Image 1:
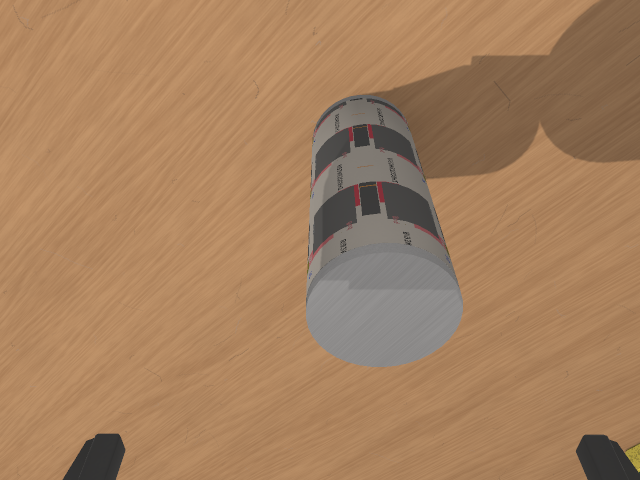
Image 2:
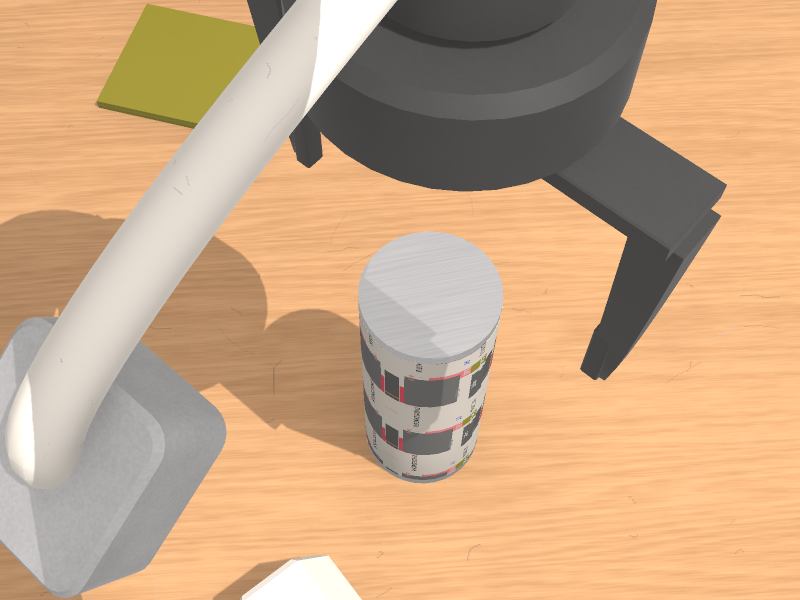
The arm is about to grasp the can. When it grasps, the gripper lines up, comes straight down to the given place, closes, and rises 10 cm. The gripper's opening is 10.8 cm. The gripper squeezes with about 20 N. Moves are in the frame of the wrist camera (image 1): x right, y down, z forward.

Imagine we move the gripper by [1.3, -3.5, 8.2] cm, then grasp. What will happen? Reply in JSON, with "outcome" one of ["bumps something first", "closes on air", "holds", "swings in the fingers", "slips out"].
{"outcome": "holds"}

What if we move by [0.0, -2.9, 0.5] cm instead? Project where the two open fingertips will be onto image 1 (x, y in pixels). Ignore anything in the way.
[130, 316] and [568, 316]
